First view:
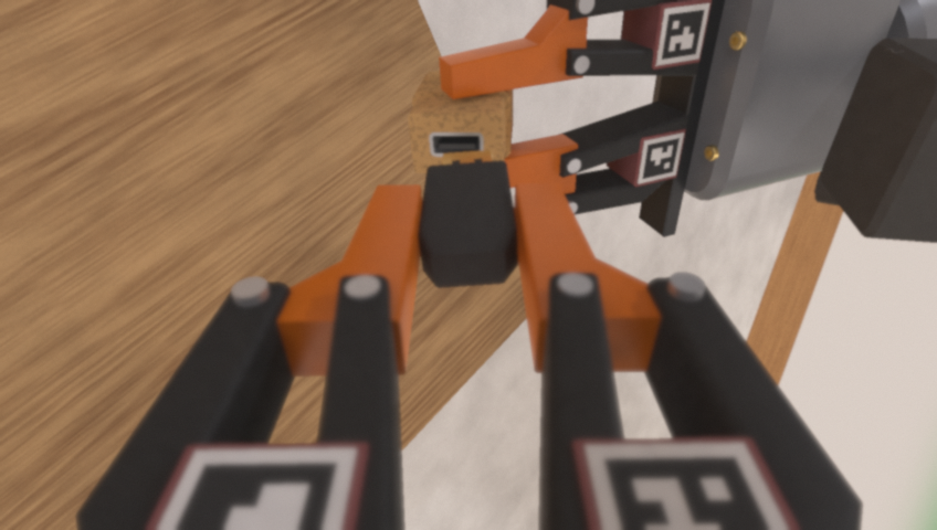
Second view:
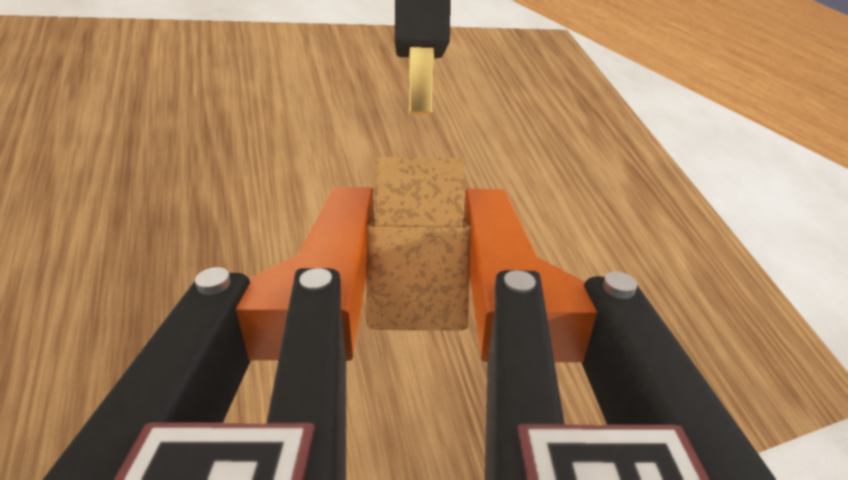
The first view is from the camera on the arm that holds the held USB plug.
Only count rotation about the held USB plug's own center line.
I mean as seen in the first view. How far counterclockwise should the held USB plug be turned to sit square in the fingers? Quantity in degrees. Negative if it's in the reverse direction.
-4
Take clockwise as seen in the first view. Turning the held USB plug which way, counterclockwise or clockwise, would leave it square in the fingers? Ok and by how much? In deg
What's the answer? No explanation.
clockwise, 4°
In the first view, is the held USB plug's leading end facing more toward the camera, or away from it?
away
